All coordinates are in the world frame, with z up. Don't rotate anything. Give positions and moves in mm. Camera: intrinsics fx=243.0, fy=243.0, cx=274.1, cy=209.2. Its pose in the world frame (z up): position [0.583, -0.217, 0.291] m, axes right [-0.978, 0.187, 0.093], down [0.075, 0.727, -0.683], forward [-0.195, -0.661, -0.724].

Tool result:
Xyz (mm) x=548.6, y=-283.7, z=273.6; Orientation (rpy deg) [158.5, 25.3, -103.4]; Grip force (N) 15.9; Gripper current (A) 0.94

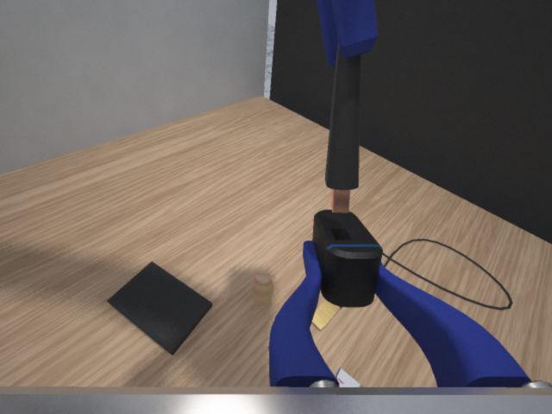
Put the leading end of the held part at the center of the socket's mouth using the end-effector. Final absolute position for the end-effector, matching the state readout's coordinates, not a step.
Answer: x=547.0, y=-279.6, z=265.0
